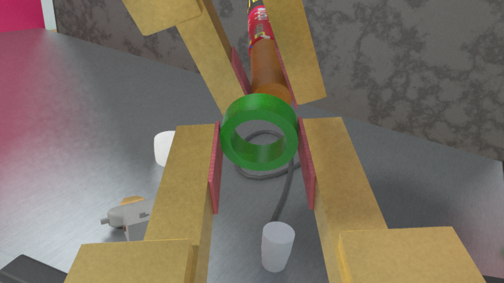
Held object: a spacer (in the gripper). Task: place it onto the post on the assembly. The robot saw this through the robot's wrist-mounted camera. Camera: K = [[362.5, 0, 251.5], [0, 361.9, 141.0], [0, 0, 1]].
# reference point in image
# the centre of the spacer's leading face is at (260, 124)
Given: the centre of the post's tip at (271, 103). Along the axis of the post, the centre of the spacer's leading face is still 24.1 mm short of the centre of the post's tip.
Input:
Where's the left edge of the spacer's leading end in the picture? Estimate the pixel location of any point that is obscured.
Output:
(223, 125)
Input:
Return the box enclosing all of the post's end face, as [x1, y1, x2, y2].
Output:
[256, 89, 287, 116]
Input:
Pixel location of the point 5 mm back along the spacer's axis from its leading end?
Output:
(259, 133)
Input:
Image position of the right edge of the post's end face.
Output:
(287, 101)
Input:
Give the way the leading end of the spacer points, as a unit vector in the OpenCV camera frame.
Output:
[0.08, -0.63, 0.77]
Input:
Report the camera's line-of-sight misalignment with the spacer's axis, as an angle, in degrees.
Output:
37°
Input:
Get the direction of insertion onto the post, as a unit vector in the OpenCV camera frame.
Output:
[-0.01, -0.58, 0.82]
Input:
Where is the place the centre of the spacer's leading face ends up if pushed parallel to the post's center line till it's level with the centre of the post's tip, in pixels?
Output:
(258, 92)
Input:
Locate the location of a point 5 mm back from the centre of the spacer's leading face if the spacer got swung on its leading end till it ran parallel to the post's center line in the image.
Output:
(260, 132)
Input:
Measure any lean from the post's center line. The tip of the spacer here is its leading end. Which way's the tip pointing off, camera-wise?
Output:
Toward the camera.
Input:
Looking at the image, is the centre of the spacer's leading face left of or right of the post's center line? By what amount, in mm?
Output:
left, 5 mm
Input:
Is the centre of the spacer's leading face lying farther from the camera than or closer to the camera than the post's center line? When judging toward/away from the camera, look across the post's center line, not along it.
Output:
closer
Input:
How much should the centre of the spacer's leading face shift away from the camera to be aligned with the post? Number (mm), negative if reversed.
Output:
6
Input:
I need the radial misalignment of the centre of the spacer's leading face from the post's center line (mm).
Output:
8 mm
